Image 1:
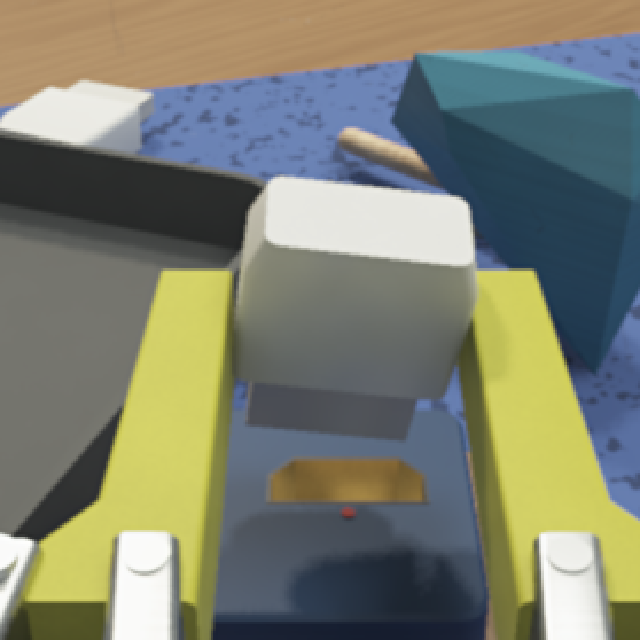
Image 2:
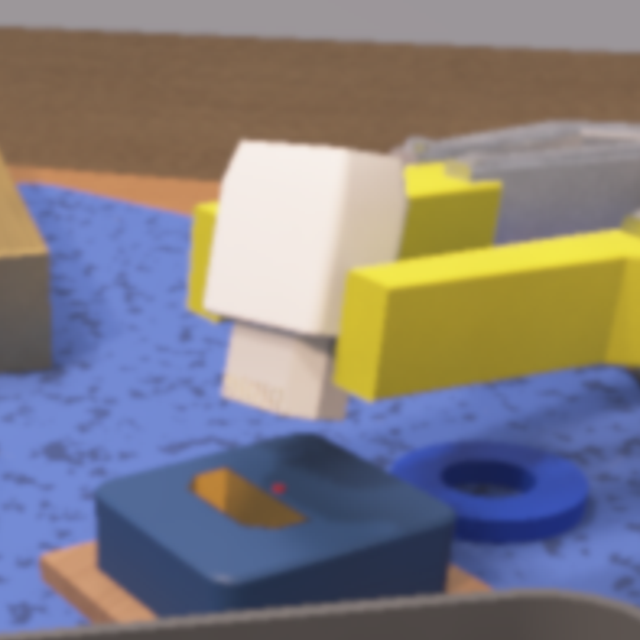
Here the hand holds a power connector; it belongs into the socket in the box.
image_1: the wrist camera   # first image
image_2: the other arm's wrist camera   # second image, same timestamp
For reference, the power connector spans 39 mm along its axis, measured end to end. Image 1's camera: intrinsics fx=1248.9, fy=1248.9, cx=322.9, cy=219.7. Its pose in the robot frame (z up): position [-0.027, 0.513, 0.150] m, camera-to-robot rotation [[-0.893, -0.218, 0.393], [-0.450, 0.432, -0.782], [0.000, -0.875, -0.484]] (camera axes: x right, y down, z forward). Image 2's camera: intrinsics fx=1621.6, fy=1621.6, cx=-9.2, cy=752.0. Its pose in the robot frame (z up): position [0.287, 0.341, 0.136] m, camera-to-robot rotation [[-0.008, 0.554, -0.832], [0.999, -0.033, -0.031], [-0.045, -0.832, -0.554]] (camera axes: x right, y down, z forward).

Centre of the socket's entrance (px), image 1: (347, 480)
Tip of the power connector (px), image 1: (326, 408)
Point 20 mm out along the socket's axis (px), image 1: (348, 376)
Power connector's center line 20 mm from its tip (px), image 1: (346, 319)
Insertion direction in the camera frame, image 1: [0.00, 0.88, 0.48]
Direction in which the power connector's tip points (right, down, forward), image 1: [-0.14, 0.72, 0.68]
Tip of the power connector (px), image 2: (274, 407)
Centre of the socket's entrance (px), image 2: (240, 499)
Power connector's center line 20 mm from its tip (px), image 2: (297, 278)
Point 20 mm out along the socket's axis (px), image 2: (245, 385)
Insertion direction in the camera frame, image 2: [0.04, 0.83, 0.55]
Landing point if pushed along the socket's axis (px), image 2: (269, 502)
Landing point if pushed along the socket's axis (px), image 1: (325, 495)
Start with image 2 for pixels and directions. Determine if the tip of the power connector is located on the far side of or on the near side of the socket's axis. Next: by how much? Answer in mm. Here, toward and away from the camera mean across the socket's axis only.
Near side, 0.7 mm
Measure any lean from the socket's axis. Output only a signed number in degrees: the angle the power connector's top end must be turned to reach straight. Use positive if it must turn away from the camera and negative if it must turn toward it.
-15
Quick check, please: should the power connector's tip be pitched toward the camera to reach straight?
No
